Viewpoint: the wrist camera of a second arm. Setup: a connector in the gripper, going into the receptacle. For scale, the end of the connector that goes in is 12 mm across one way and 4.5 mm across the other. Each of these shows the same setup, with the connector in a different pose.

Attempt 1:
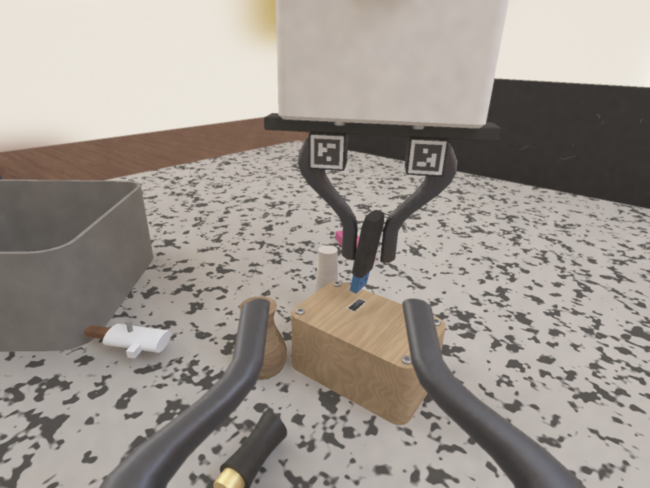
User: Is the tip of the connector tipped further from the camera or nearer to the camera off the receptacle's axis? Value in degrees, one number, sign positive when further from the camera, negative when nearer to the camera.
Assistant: +8.7

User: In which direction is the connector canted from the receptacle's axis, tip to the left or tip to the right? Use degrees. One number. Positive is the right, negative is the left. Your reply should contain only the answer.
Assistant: -7.2

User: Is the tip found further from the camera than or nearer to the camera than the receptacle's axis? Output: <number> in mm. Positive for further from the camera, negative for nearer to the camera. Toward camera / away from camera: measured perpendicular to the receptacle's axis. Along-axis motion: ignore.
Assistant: +2.2
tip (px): (358, 287)
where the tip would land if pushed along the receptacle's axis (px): (357, 302)
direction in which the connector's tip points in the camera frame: [-0.13, 0.82, 0.56]

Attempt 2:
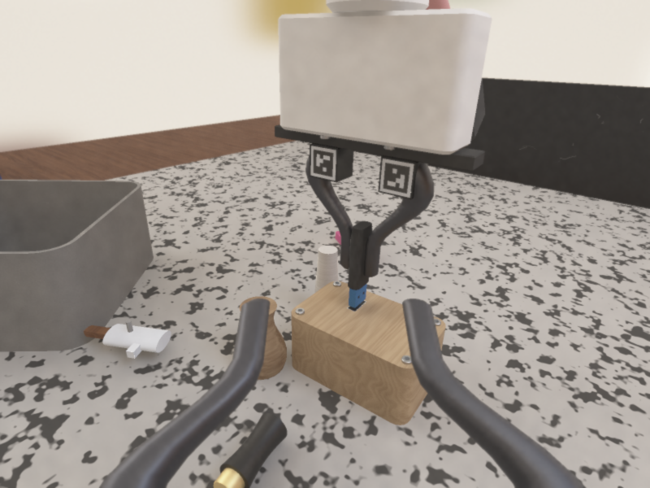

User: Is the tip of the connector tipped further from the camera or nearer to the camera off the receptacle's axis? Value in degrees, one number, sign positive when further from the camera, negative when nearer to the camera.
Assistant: 0.0

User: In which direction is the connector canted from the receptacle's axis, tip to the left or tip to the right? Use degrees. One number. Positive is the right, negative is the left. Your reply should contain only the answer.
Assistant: 0.0

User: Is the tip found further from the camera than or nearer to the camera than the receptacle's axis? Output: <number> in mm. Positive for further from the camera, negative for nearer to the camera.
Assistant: 0.0
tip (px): (357, 302)
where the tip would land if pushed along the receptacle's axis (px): (356, 304)
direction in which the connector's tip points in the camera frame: [-0.02, 0.90, 0.43]

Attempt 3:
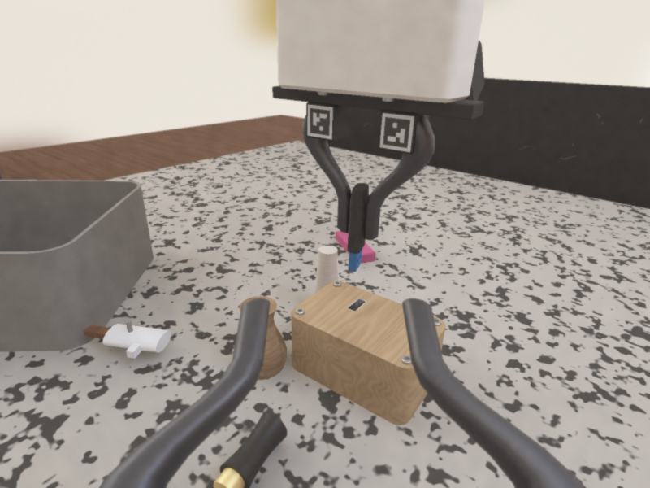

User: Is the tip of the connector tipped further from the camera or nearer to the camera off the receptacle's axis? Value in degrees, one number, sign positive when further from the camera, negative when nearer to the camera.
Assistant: +1.5

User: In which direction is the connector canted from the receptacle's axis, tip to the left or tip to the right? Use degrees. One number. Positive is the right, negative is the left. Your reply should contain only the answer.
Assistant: -0.5

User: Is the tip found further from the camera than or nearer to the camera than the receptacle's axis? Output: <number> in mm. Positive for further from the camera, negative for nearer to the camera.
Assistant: +7.6
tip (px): (354, 266)
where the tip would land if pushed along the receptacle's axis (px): (352, 297)
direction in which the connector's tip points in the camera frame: [-0.03, 0.89, 0.45]

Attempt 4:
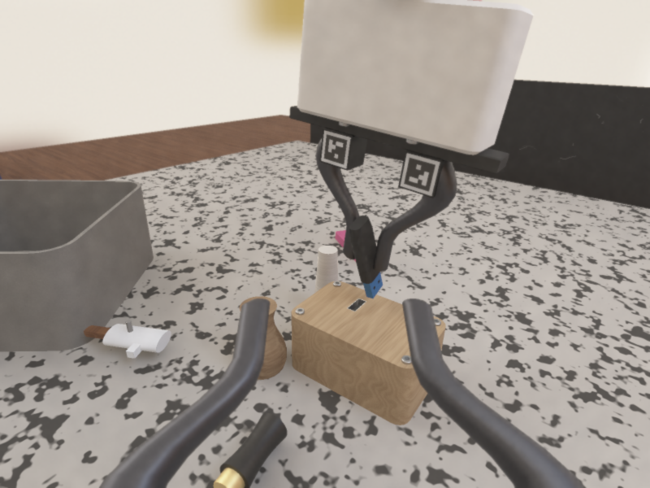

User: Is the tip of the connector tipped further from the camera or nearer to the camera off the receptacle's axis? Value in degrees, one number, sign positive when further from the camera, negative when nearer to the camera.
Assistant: +12.6

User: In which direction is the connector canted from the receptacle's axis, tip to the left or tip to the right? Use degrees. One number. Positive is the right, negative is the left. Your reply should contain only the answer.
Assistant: +13.6

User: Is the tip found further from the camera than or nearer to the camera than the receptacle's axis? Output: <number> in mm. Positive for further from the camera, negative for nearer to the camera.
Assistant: +2.8
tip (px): (374, 291)
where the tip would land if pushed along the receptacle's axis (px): (373, 303)
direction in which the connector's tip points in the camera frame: [0.24, 0.79, 0.57]

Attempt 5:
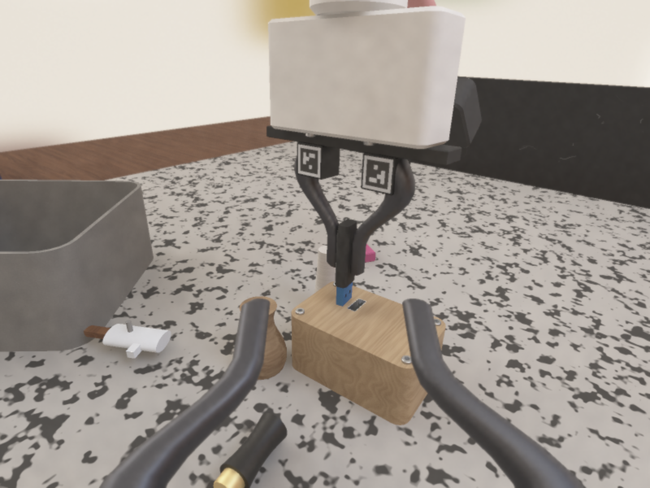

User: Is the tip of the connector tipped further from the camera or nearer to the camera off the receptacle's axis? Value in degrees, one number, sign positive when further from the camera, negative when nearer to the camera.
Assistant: -2.7

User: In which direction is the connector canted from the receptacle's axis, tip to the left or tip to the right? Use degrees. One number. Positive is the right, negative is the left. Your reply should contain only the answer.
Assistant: +0.1

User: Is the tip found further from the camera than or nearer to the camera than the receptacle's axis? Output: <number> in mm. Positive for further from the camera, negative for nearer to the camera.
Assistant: +1.0
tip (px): (343, 301)
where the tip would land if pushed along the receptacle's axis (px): (343, 302)
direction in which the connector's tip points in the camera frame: [-0.03, 0.92, 0.38]

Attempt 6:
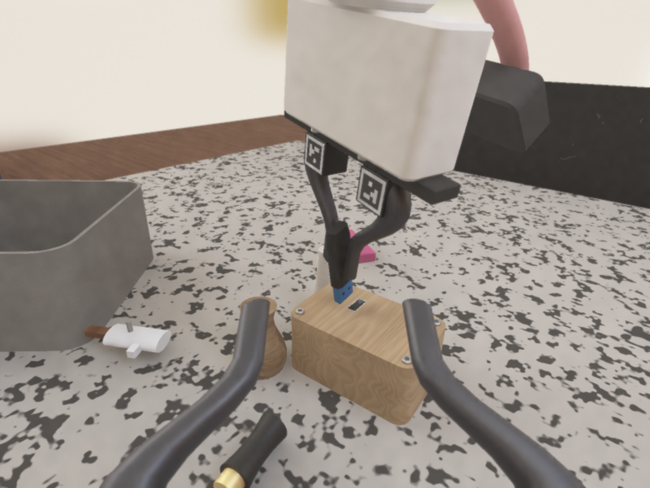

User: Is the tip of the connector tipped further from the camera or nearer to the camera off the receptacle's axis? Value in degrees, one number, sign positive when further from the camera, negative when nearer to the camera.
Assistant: +11.6

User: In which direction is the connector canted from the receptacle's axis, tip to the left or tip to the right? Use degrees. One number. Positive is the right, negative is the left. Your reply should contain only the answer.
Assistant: +6.0
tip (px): (343, 296)
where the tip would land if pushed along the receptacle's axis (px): (343, 304)
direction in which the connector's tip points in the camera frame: [0.10, 0.80, 0.59]

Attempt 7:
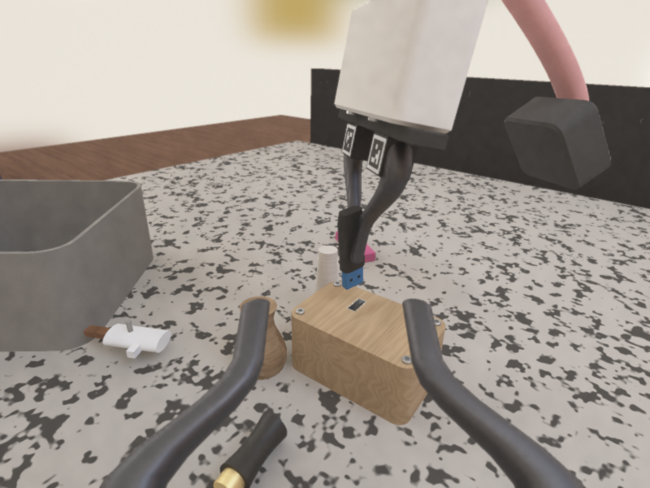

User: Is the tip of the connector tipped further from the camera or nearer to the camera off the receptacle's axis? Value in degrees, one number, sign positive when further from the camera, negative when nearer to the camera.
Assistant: +7.2

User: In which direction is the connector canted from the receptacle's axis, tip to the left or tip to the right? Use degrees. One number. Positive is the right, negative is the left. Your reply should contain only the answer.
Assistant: +4.3

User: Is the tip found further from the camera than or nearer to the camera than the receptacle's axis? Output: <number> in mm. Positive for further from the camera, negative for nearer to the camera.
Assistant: +4.5
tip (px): (352, 284)
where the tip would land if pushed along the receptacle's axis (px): (351, 300)
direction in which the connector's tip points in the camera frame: [0.06, 0.85, 0.53]

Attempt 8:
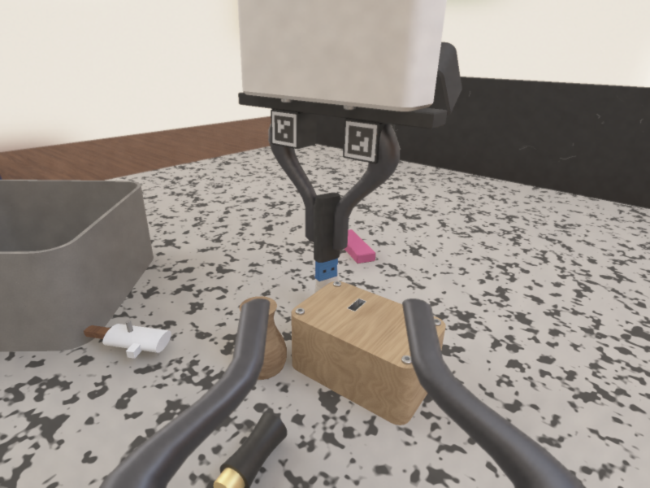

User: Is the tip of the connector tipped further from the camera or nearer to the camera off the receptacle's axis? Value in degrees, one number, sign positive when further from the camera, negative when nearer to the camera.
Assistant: +0.2

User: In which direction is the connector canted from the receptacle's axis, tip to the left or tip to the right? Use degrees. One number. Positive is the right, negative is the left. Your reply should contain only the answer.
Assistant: +0.3
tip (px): (326, 277)
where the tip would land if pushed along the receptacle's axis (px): (325, 304)
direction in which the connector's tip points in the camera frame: [-0.02, 0.90, 0.43]
